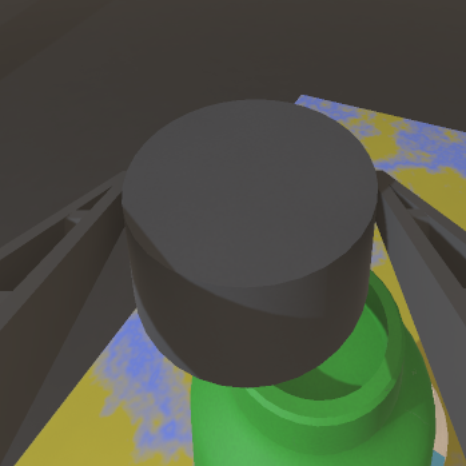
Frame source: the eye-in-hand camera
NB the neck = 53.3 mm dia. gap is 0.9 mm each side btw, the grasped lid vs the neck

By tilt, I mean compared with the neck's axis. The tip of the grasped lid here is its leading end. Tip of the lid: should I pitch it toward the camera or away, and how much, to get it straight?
Toward, 3°
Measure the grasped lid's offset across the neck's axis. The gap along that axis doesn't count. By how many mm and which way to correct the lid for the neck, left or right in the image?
16.7 mm right
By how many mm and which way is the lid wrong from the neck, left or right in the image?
16.7 mm left
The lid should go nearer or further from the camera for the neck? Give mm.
Further, 11.8 mm.
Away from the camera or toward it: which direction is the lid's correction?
Away from the camera.
